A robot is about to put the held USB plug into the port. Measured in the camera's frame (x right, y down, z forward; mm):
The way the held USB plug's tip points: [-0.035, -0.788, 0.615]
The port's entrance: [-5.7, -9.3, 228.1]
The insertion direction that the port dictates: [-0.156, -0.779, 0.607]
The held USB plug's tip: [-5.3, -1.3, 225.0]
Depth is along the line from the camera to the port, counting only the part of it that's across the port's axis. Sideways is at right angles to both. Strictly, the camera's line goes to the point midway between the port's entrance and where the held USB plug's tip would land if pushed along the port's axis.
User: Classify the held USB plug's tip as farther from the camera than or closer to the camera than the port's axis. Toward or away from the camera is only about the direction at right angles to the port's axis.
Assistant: Farther
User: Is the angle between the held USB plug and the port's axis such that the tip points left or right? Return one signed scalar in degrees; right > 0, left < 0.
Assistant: 7
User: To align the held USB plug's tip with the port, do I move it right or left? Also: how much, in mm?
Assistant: 1.2 mm right
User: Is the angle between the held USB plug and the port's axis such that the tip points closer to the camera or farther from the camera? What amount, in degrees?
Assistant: 1° farther
